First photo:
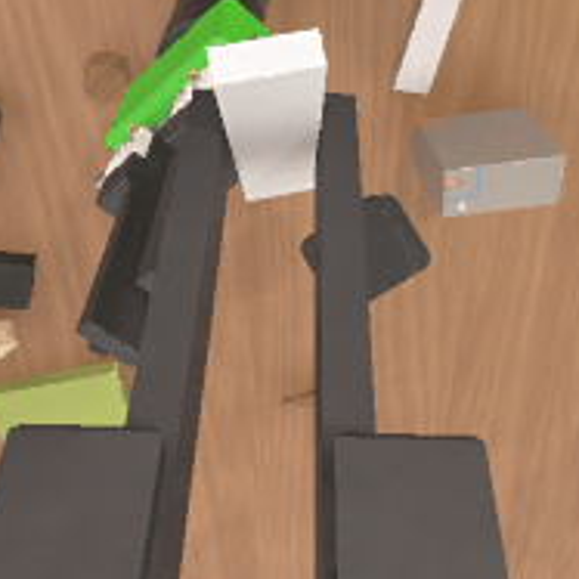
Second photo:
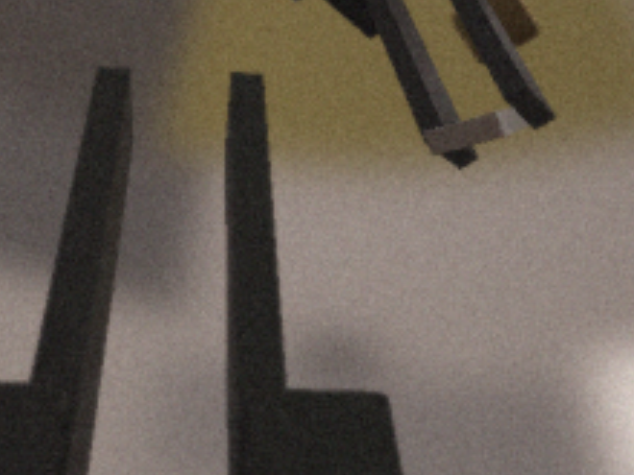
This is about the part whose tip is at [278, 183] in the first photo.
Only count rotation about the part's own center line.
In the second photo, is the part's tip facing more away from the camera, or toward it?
toward
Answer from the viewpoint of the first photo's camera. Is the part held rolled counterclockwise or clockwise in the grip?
counterclockwise
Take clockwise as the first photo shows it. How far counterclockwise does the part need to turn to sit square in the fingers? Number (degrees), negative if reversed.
-13
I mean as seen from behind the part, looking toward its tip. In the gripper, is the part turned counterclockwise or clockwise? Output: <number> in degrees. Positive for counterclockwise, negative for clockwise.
13
